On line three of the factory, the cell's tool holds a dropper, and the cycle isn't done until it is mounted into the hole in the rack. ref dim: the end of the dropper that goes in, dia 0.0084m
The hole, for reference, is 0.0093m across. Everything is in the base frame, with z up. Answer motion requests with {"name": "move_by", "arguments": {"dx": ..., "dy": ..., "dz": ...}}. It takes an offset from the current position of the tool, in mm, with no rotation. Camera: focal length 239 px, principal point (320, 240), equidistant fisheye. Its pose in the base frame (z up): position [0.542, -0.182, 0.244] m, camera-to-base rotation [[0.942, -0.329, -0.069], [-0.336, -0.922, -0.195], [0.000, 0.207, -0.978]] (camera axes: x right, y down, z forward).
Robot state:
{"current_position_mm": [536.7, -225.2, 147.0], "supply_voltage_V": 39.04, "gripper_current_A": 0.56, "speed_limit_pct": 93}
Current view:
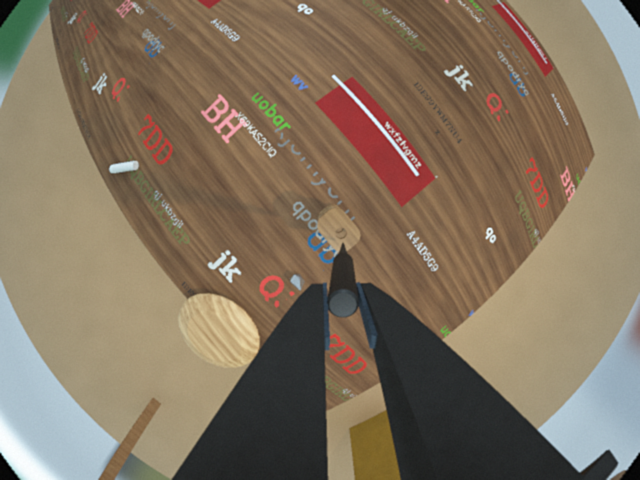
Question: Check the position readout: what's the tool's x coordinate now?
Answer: 536.7
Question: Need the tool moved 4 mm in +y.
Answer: {"name": "move_by", "arguments": {"dx": 0.0, "dy": 4.0, "dz": 0.0}}
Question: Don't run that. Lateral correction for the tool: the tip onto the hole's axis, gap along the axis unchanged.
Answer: {"name": "move_by", "arguments": {"dx": 1.3, "dy": 6.9, "dz": 0.0}}
